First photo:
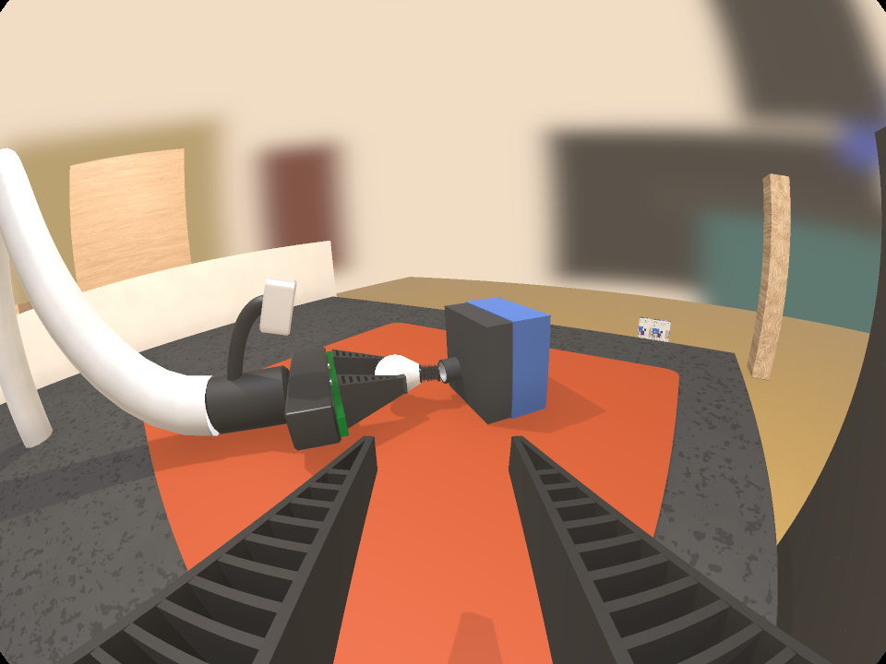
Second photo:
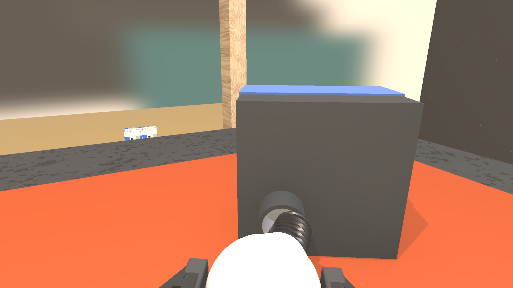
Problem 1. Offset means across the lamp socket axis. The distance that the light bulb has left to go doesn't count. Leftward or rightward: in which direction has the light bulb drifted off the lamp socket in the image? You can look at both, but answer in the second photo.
Rightward

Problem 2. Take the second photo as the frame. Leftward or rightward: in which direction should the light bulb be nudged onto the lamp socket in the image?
Leftward

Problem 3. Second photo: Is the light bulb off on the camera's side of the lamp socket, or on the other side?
the camera's side

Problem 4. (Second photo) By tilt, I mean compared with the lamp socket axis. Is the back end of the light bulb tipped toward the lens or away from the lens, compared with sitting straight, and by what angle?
Toward the lens, 2°

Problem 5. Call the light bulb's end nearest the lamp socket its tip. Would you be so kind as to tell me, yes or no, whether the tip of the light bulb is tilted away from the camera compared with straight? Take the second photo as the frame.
Yes

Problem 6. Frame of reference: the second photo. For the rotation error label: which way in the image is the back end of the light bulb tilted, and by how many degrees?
Left, 18°

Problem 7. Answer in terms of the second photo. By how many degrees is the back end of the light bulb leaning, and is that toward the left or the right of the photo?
18°, toward the left.

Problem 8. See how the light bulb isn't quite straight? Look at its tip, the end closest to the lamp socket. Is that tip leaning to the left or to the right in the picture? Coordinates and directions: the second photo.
Right
